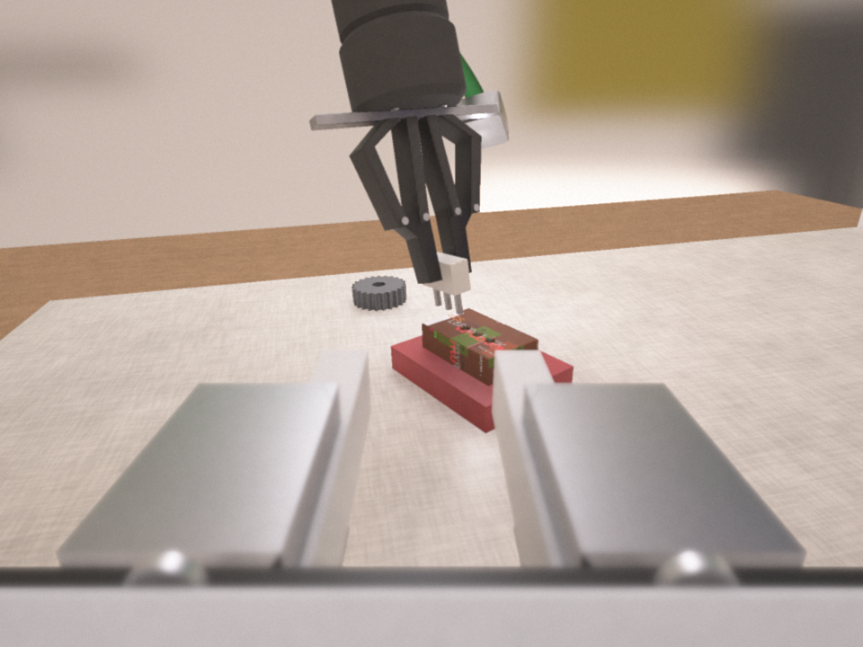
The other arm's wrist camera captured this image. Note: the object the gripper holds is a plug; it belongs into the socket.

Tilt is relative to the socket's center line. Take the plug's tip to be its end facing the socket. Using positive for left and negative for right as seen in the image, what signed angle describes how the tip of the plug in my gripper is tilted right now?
-7°
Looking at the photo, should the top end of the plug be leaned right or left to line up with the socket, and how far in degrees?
Right, 7°
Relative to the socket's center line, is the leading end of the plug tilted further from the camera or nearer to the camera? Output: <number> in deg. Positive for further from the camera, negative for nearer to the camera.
-1
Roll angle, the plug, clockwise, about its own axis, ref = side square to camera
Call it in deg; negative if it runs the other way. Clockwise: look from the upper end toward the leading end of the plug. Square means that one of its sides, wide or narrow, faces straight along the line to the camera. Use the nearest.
-33
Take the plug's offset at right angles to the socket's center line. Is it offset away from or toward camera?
Away
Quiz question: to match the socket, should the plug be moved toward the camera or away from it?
Toward it
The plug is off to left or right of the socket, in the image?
Left
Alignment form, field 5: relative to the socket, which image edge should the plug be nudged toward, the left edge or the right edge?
Right edge
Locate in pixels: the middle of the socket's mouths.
[477, 333]
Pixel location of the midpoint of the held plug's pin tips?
[448, 308]
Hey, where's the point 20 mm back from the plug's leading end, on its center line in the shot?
[444, 280]
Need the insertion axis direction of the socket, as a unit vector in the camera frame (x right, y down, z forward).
[0.03, 0.91, 0.41]
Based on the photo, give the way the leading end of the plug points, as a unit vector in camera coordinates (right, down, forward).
[0.14, 0.91, 0.38]
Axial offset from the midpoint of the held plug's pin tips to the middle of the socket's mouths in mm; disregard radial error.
9.1 mm
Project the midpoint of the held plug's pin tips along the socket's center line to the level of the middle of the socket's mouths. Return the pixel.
[449, 321]
